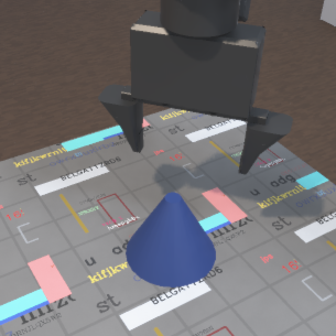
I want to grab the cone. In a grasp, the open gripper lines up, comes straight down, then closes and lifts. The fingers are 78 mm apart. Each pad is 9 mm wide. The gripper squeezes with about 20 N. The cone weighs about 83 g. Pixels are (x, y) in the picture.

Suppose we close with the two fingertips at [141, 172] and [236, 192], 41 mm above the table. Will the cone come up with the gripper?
No
